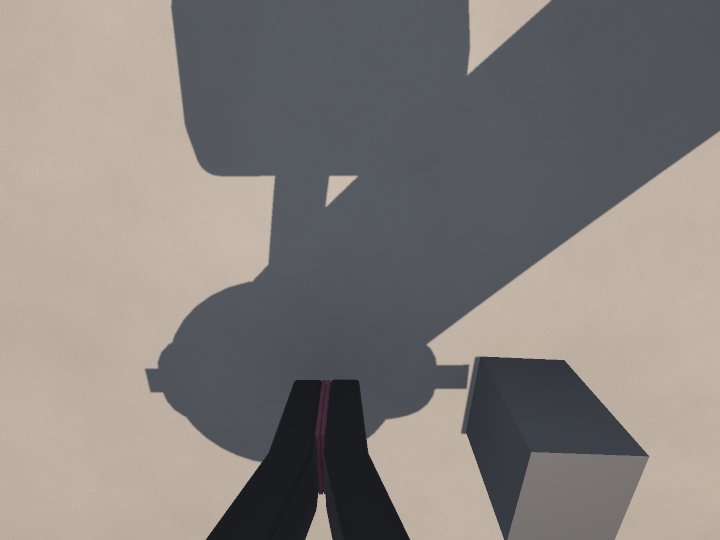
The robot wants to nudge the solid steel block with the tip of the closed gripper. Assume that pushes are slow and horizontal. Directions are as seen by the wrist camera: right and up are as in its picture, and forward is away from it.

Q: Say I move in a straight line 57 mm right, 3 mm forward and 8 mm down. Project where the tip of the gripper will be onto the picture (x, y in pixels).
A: [508, 428]

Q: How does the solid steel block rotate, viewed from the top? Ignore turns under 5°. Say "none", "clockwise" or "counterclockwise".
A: none

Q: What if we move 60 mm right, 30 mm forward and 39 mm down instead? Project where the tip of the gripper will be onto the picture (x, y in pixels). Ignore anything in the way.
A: [489, 481]
